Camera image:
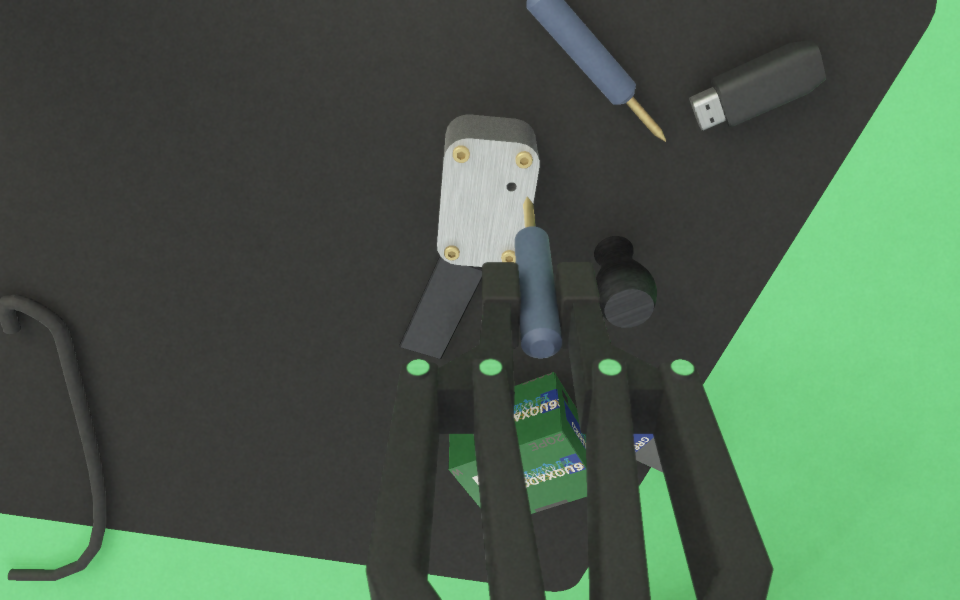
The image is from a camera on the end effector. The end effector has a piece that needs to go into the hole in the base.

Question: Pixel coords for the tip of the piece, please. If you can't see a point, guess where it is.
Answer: [527, 197]
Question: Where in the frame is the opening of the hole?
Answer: [511, 186]
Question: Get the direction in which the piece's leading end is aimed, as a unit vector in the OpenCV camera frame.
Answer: [0.00, -0.63, 0.78]
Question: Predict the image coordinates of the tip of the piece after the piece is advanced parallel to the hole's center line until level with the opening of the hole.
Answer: [523, 164]
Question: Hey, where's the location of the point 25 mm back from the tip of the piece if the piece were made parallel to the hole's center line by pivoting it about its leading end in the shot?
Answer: [532, 241]
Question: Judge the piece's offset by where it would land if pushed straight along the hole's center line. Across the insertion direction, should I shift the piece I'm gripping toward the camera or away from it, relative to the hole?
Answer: I should shift it away from the camera.
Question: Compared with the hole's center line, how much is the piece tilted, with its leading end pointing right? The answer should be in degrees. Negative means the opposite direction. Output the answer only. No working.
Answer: 1
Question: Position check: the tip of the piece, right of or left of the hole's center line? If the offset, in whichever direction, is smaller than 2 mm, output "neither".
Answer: Right
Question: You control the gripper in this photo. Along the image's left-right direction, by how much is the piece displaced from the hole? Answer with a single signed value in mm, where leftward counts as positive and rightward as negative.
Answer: -5 mm
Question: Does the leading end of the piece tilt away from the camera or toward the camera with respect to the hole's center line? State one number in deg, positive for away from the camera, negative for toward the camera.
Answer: -1
